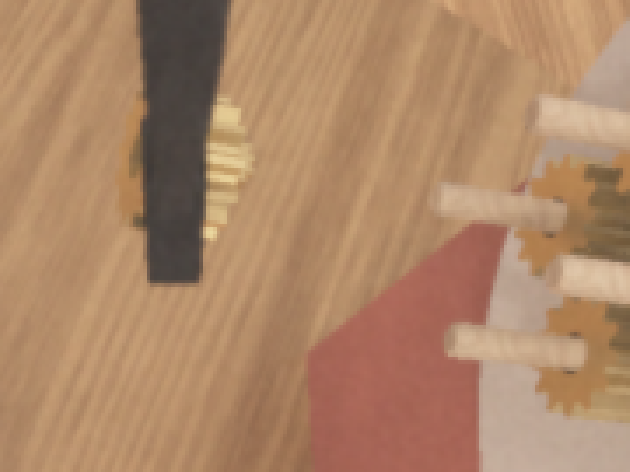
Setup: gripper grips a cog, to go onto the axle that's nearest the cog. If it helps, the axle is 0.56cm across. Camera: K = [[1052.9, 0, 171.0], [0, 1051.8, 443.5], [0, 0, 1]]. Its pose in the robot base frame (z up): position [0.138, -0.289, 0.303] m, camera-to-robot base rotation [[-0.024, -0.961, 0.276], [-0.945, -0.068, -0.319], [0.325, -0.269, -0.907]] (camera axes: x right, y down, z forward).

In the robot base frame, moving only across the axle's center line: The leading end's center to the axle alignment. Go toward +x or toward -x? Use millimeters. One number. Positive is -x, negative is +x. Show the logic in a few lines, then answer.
Move toward the bottom of the picture ≈ -1.4 mm, along [-0.84, 0.00, -0.54]
Move further from the camera ≈ 0.0 mm, along [0.54, 0.00, -0.84]
x: -1.4 × -0.84 + 0.0 × 0.54 = 1.2 mm
So: -1.2
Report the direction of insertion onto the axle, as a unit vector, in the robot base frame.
[0.00, -1.00, 0.00]
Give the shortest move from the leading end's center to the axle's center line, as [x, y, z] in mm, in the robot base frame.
[1.2, 0.0, 0.7]
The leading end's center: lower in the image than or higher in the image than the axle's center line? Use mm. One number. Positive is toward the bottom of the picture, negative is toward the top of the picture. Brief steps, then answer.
Leading end at [218, 171], axle at [435, 197]
Gap along the axis ≈ 39.2 mm
Pushed straight on, it lands at [433, 205]
Its miss has a component of 8.3 px toward the bottom of the picture
Scale that way ≈ 6.12 px/mm
Offset = 8.3 / 6.12 = 1.4 mm
So: 1.4
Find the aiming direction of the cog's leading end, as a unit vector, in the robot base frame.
[0.00, -1.00, -0.01]
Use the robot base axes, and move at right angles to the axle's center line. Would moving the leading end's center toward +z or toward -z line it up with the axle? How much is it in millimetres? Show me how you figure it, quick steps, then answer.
Move toward the bottom of the picture ≈ -1.4 mm, along [-0.84, 0.00, -0.54]
Move further from the camera ≈ 0.0 mm, along [0.54, 0.00, -0.84]
z: -1.4 × -0.54 + 0.0 × -0.84 = 0.8 mm
So: 0.8 mm +z
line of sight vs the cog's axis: 70°
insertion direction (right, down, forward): [0.95, 0.07, 0.32]
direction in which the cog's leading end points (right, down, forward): [0.94, 0.07, 0.33]
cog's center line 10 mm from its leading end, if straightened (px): [158, 161]
